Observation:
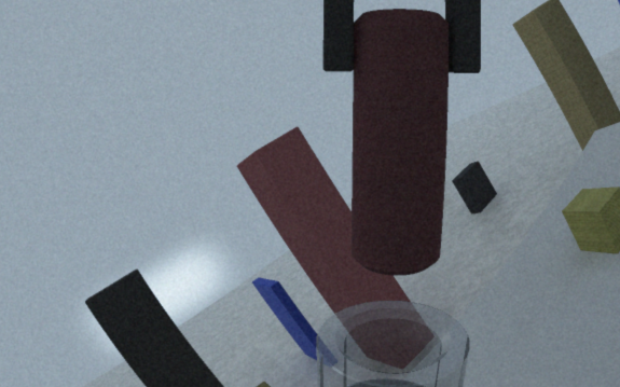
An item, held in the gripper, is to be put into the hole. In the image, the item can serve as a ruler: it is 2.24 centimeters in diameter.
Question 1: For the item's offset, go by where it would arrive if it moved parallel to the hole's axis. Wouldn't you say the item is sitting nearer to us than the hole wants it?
No
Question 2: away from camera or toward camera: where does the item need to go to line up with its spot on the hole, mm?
toward camera, 13.7 mm
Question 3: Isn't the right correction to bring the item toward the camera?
Yes
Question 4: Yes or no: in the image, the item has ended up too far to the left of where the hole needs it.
Yes
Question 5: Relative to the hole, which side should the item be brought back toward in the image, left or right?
Right
